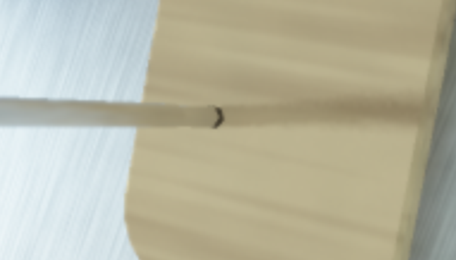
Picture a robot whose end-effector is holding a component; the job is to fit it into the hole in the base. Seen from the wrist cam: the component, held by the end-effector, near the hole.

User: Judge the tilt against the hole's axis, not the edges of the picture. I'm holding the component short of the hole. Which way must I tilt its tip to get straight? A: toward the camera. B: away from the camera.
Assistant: B
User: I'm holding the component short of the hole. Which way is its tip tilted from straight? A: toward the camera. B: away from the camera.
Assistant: A
